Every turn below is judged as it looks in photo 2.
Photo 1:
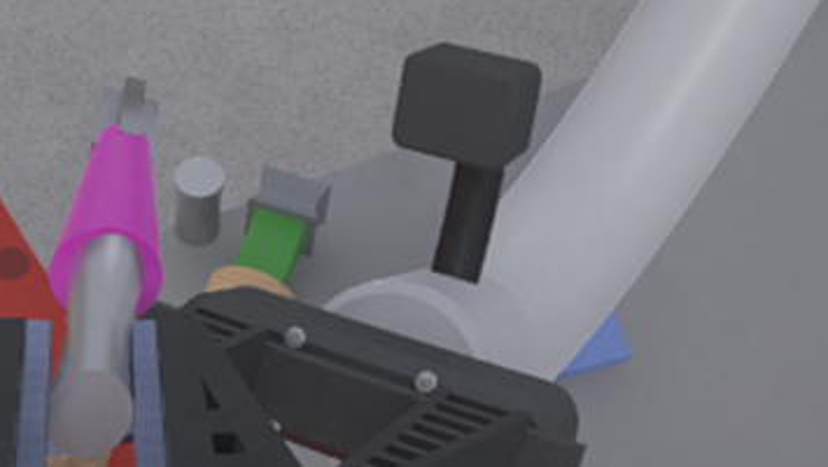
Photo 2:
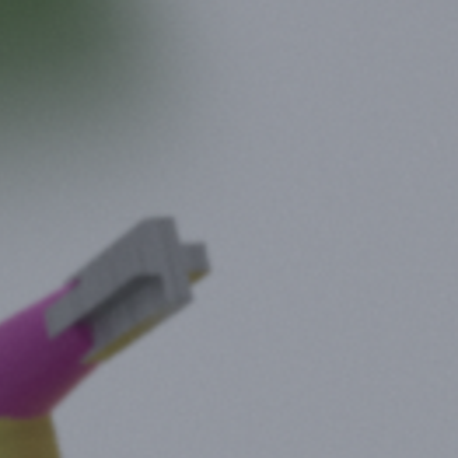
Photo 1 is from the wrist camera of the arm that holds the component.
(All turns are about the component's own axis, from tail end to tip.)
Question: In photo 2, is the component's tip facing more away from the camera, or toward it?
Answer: Toward
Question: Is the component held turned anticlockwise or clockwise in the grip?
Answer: Anticlockwise
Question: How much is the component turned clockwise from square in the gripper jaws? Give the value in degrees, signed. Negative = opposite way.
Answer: -16
